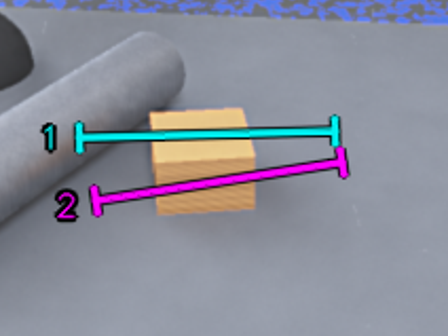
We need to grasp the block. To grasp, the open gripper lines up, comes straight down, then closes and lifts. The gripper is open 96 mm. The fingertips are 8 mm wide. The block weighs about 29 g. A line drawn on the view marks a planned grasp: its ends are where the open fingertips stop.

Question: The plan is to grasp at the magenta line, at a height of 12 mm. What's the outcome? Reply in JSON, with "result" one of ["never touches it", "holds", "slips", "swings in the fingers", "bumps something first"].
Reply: {"result": "holds"}
